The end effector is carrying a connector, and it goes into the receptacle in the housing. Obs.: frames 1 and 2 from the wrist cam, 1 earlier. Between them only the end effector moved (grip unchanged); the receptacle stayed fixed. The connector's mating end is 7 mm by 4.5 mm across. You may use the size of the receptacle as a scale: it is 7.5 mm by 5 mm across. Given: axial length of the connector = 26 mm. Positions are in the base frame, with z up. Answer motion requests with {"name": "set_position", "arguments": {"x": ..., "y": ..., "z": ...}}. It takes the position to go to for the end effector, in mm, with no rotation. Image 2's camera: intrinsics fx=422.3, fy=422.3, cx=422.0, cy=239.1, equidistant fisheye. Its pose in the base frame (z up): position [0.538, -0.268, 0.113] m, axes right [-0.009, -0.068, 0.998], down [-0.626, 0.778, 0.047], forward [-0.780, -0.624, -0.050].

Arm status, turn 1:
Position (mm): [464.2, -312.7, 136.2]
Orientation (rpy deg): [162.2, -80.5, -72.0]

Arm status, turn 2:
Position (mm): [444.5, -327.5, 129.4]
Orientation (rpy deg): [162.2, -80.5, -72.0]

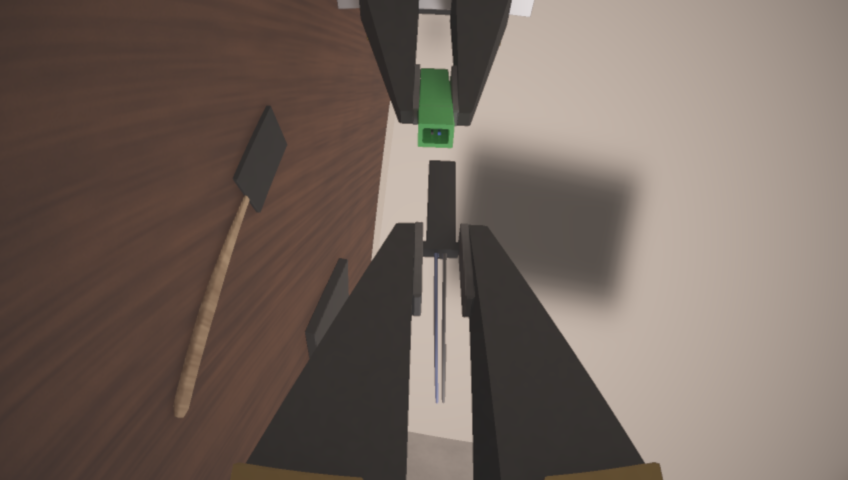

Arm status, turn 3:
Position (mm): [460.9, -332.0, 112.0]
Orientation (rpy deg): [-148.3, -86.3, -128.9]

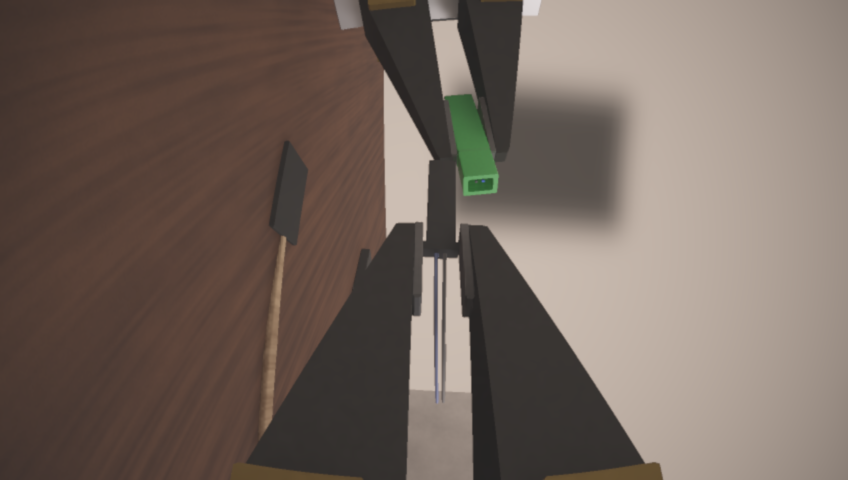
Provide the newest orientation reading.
[-148.3, -86.3, -128.9]
